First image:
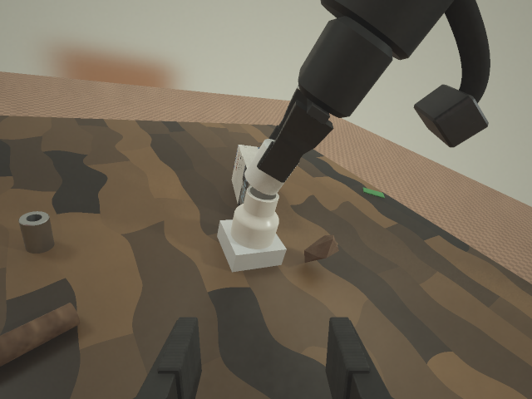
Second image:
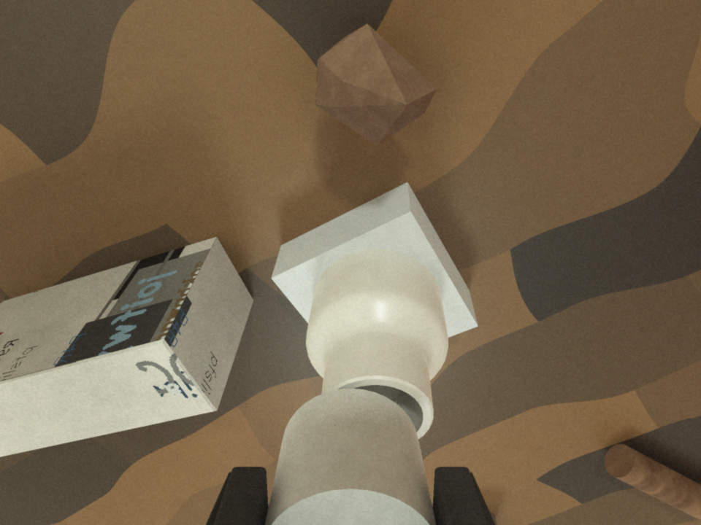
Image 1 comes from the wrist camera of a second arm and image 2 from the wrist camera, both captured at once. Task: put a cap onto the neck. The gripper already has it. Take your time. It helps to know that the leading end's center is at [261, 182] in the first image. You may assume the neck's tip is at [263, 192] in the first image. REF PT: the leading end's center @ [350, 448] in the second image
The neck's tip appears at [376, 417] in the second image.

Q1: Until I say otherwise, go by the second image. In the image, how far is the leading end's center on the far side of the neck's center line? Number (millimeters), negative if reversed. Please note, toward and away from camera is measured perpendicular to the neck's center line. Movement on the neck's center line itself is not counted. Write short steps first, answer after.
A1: The second image: leading end at [350, 448], neck at [376, 417]
The first image: leading end at [261, 182], neck at [263, 192]
Let g be the gap along the axis, d the offset away from the second image's camera, and s the offset to the right in the second image
s ≈ -5.8 mm
In the second image it looks 6.9 mm out along the axis: 0.78 g + 0.63 d + 0.02 s = 6.9
In the first image it looks -3.5 mm across the axis (right is positive): -1.0 d - 0.01 s = -3.5
Solving: g = 6.1 mm, d = 3.6 mm
Answer: 3.6

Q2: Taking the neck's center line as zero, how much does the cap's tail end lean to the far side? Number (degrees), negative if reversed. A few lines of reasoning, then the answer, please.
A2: If it were straight, the cap would be seen about 54° from end-on
It's seen about 37° from end-on
Its tail end leans 54 - 37 = 17° to the near side, so its leading end points to the far side
Answer: -17

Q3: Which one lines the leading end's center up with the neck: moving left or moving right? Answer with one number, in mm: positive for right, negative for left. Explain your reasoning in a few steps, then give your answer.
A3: Leading end at [350, 448], neck at [376, 417]
Gap along the axis ≈ 6.2 mm
Pushed straight on, it lands at [351, 426]
Its miss has a component of 24.2 px left
Scale that way ≈ 4.21 px/mm
Offset = 24.2 / 4.21 = 5.7 mm
Answer: 5.7

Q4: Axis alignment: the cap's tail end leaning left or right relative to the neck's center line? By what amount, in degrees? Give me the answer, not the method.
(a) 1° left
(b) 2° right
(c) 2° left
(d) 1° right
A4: b

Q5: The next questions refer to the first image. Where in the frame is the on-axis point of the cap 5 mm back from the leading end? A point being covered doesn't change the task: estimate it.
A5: [264, 177]

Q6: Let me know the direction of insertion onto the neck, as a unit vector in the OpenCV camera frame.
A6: [-0.22, 0.84, 0.50]

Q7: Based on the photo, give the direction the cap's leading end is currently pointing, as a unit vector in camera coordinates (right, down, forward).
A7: [-0.50, 0.70, 0.51]

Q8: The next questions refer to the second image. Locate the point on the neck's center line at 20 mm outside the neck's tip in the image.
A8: [375, 497]

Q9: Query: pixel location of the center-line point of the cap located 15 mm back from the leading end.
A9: [350, 495]

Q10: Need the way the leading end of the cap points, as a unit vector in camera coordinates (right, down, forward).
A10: [0.00, -0.28, 0.96]

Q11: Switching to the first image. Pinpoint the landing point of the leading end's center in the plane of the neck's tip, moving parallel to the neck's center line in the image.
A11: [259, 188]
